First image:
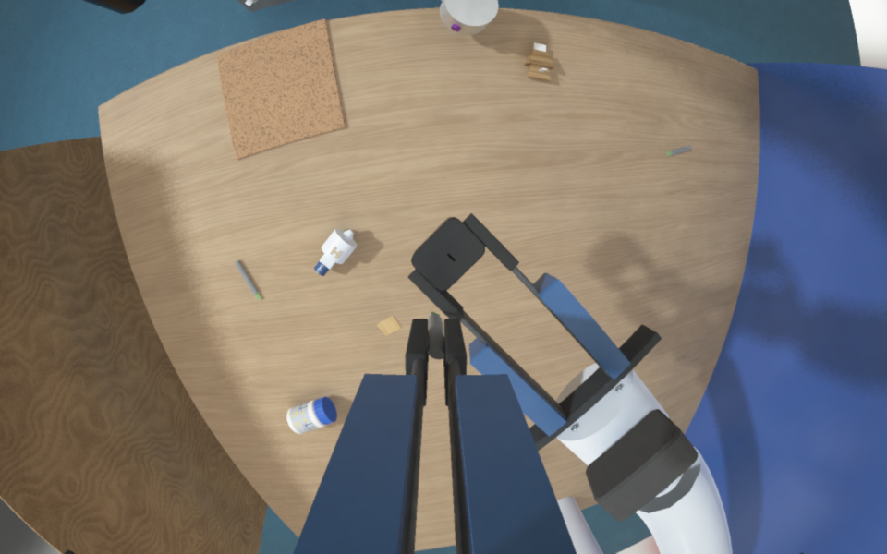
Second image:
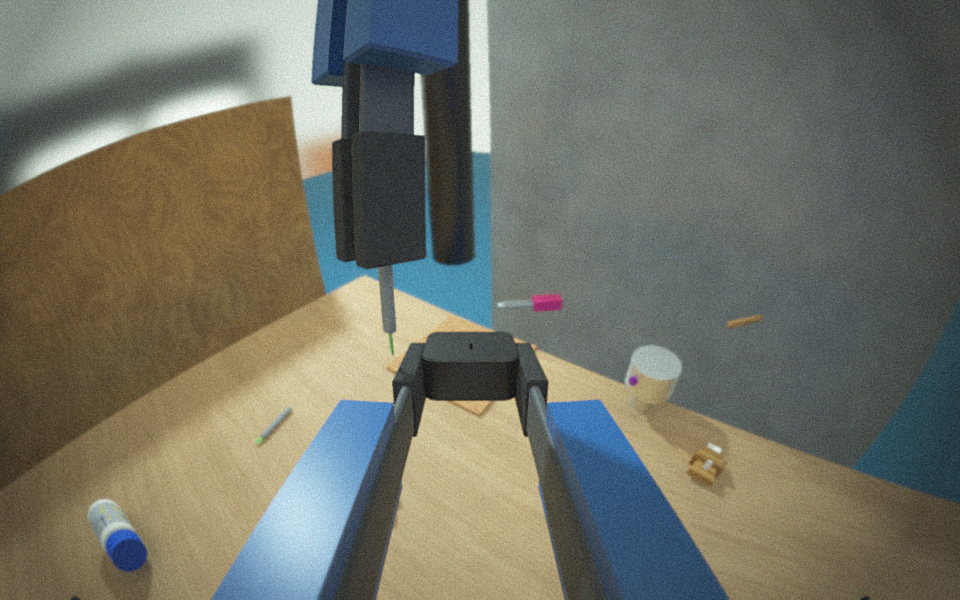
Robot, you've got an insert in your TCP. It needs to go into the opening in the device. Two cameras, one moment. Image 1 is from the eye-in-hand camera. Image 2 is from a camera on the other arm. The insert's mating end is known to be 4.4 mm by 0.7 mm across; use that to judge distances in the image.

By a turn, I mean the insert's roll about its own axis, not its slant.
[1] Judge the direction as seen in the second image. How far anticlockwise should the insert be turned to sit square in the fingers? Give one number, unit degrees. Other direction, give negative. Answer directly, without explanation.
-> 23
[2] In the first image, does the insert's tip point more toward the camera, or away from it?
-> Away
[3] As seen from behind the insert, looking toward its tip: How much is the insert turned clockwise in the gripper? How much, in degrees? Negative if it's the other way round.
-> 23
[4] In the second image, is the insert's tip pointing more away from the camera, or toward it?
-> Away
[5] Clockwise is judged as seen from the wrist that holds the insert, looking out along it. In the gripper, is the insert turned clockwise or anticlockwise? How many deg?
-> Clockwise, 23 degrees
